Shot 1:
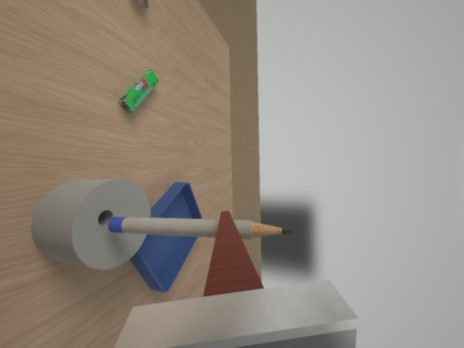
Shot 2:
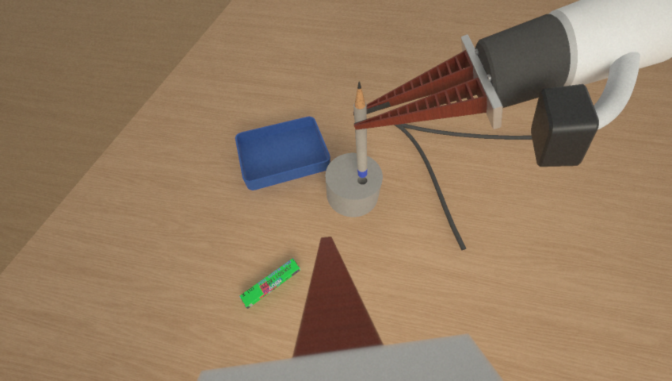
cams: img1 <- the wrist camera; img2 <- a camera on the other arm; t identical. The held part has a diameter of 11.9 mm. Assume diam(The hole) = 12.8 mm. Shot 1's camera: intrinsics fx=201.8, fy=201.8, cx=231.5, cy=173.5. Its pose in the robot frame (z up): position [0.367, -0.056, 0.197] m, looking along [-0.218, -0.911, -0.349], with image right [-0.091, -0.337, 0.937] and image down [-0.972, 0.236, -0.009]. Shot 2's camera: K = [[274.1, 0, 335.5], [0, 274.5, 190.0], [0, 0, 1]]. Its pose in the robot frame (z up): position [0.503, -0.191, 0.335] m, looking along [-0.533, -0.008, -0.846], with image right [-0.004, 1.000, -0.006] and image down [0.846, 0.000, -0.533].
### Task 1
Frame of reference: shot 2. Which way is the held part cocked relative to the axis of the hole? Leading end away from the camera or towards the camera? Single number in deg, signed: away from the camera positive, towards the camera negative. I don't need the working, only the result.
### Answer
+1
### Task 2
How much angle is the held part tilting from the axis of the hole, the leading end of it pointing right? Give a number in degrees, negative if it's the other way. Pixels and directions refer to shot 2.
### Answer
+5
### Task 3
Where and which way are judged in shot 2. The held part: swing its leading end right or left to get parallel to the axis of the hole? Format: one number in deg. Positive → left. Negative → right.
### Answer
+5
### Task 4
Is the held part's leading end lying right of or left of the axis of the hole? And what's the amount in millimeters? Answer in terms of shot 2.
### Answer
Left, 0.8 mm
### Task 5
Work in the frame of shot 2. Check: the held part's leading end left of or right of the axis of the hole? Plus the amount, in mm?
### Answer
Left, 0.8 mm
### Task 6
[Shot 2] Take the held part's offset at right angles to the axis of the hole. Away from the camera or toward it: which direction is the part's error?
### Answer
Away from the camera.
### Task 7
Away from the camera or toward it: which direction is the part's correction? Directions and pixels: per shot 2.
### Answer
Toward the camera.
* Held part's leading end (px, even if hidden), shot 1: (113, 224)
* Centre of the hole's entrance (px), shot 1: (105, 218)
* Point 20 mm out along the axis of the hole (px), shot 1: (124, 220)
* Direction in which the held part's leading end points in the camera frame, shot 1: [-0.96, 0.03, 0.26]
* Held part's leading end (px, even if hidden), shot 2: (362, 174)
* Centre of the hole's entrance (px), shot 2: (362, 180)
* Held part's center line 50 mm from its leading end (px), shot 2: (361, 148)
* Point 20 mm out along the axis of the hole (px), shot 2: (363, 171)
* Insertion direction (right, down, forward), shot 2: [0.01, 0.53, 0.85]
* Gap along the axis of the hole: 6.7 mm
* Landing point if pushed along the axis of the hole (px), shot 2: (362, 177)
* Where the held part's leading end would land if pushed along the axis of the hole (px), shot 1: (107, 223)
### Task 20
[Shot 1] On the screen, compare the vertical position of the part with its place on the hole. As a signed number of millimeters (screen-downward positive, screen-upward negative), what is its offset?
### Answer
+4.2 mm
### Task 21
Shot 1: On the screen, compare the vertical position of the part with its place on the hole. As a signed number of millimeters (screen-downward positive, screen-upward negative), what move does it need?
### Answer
-4.2 mm
